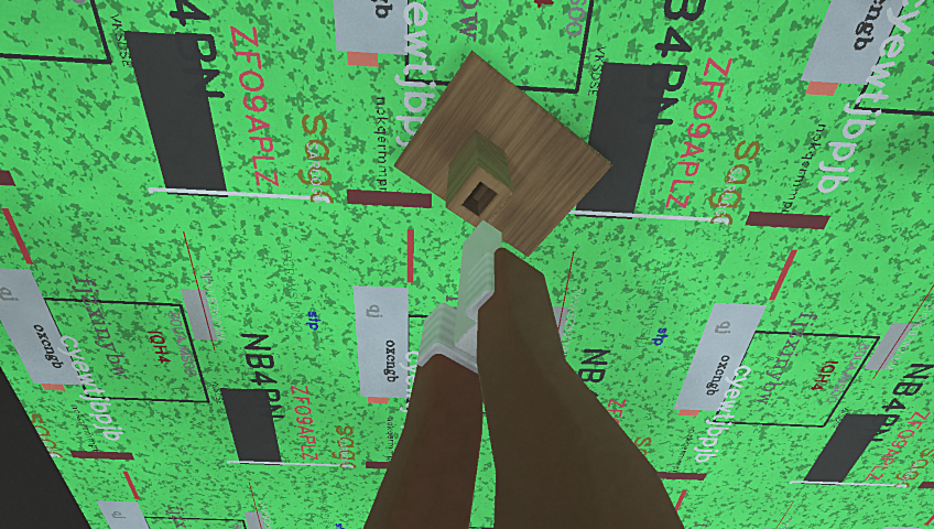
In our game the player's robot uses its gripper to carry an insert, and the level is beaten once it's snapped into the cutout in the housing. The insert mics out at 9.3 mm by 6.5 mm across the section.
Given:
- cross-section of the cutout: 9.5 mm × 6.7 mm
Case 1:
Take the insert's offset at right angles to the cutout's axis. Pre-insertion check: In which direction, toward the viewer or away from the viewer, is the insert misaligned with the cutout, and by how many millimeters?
Away from the viewer, 4 mm
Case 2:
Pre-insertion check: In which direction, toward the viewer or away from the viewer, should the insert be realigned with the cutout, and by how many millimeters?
Toward the viewer, 4 mm
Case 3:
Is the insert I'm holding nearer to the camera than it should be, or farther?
It's farther than it should be.
